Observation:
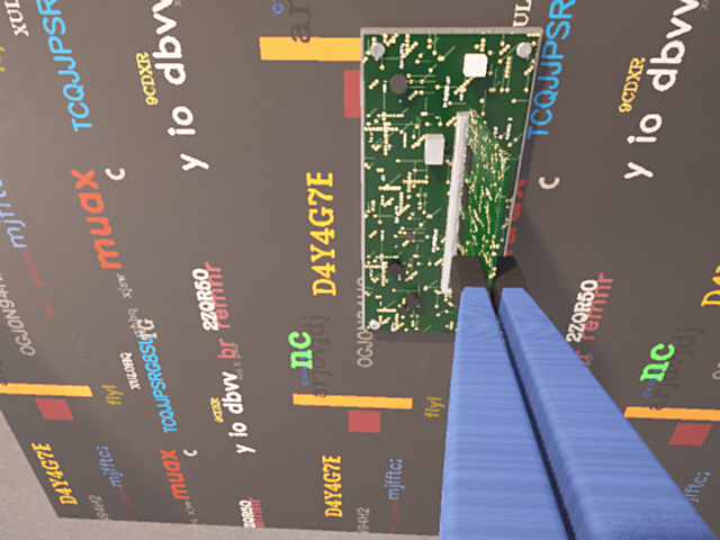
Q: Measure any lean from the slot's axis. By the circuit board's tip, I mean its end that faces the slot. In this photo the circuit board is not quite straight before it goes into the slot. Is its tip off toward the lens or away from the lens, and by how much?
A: Away from the lens, 3°
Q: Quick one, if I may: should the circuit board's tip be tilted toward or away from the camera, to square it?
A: Toward
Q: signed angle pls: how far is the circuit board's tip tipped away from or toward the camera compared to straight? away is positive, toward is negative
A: +3°
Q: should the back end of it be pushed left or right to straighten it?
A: left
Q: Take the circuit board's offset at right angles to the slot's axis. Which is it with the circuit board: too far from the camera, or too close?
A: Too close to the camera, 9 mm.
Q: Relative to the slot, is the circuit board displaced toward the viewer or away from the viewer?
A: Toward the viewer
